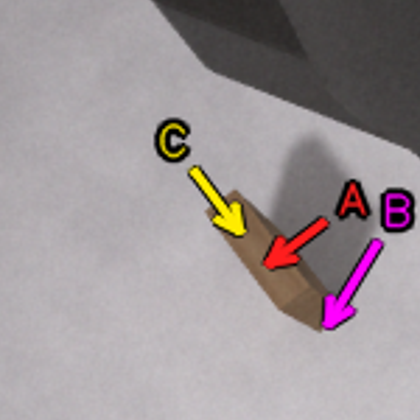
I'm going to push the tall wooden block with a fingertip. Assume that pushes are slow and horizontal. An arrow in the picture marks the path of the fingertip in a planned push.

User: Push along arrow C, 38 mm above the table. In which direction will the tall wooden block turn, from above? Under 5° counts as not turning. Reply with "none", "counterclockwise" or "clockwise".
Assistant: none
